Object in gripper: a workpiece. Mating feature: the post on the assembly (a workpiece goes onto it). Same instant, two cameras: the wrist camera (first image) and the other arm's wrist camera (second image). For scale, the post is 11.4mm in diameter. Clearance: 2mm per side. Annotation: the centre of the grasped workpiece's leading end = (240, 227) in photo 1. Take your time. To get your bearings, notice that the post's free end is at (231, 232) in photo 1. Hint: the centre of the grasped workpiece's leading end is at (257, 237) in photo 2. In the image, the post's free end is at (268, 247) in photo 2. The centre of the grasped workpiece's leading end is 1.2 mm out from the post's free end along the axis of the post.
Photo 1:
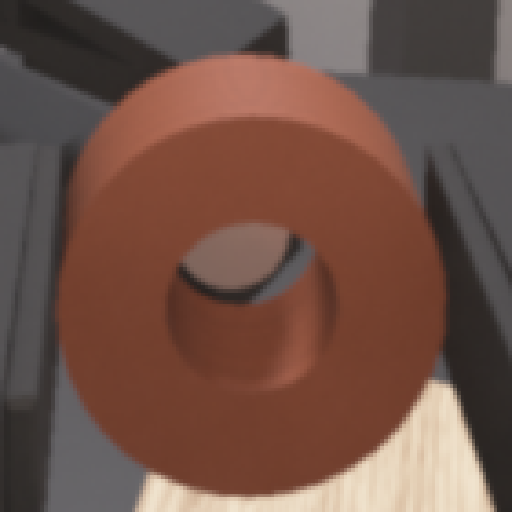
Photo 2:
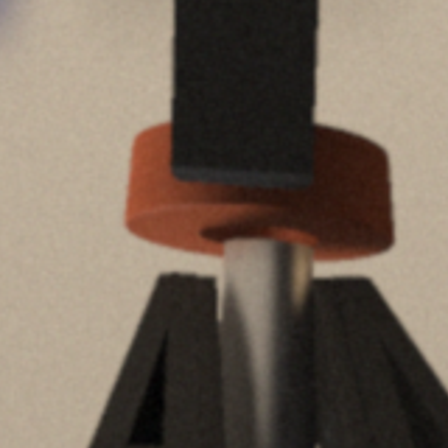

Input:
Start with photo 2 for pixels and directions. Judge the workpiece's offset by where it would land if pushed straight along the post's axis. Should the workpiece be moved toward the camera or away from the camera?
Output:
toward the camera

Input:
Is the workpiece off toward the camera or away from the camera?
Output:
away from the camera

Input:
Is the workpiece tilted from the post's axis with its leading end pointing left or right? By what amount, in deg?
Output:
right, 0.1°

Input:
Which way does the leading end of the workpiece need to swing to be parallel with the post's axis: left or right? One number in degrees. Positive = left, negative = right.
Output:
+0.1
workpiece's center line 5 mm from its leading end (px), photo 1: (246, 266)
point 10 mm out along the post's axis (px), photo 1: (241, 313)
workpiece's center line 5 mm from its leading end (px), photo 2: (258, 194)
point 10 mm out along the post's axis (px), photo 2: (269, 162)
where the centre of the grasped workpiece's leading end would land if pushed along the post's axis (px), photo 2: (257, 248)
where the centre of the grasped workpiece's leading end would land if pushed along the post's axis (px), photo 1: (239, 219)
